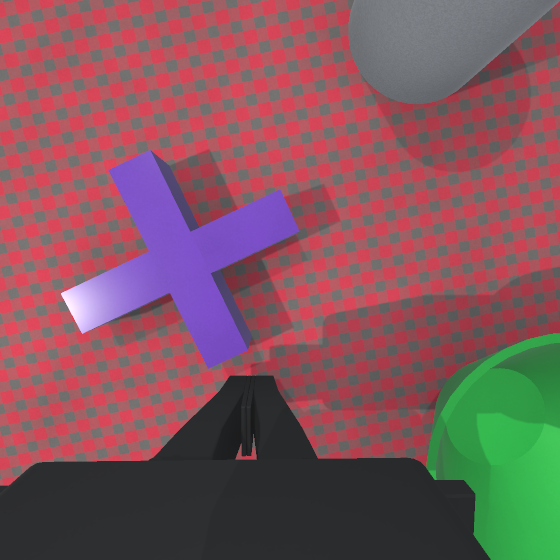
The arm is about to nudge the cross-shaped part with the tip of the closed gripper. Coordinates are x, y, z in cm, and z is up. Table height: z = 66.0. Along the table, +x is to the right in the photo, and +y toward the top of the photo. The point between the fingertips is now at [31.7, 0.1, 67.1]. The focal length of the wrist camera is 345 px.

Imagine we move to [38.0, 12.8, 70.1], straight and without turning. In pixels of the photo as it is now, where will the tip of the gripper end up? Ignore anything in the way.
[432, 64]

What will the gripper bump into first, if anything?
The cross-shaped part
